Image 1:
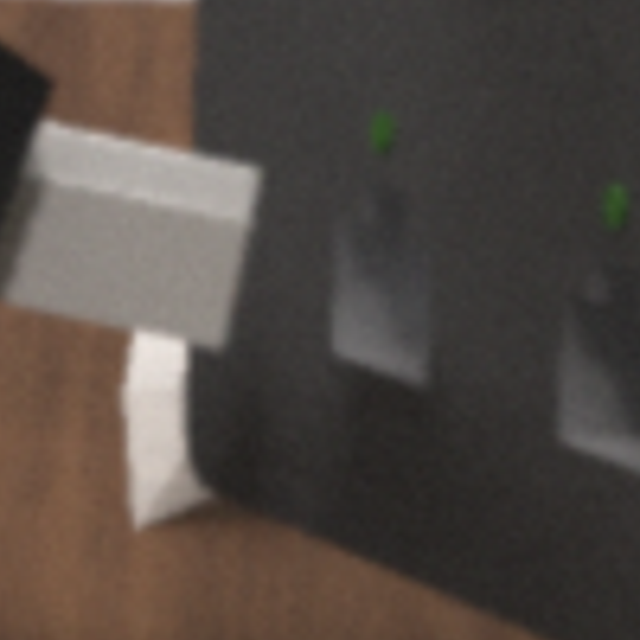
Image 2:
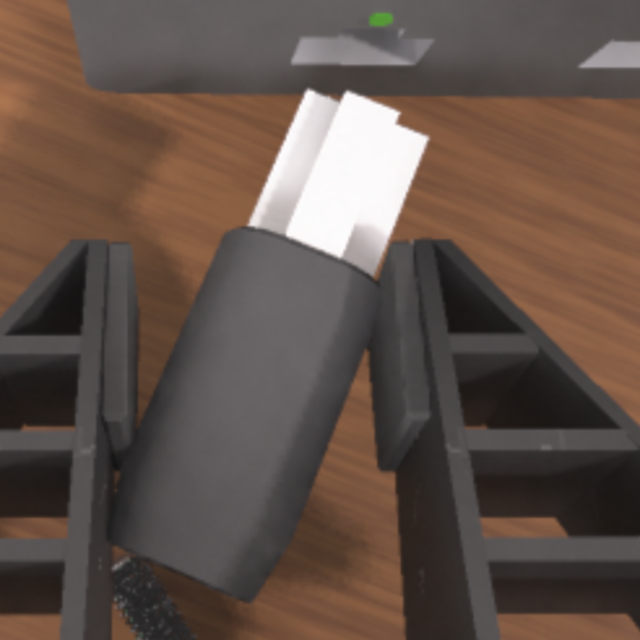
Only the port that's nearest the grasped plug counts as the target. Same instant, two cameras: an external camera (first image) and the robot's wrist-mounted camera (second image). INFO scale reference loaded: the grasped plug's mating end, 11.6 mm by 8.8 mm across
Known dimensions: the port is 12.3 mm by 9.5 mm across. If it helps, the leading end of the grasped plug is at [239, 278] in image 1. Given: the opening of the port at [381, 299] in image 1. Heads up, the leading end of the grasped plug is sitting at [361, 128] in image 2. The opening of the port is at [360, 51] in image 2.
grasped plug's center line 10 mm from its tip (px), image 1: [47, 236]
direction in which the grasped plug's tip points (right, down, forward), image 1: [0.97, 0.21, -0.14]
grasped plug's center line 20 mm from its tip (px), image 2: [282, 318]
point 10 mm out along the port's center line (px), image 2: [361, 155]
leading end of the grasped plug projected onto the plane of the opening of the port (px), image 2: [360, 47]
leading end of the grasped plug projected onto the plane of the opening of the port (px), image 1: [379, 276]
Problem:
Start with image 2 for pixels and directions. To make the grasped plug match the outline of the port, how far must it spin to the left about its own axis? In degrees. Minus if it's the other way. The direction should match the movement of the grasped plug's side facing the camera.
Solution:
-2
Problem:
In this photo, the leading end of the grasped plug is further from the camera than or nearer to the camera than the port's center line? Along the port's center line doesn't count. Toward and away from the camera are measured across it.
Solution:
nearer
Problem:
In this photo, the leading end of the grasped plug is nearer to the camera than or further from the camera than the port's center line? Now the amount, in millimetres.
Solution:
1.2 mm nearer
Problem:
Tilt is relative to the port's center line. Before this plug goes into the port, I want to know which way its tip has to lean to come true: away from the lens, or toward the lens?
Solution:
Toward the lens
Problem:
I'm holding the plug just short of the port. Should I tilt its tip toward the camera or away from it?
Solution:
Toward the camera.
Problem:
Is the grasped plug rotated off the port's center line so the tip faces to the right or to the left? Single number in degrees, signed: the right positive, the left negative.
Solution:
21
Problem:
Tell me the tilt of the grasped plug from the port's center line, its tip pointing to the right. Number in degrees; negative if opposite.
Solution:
21
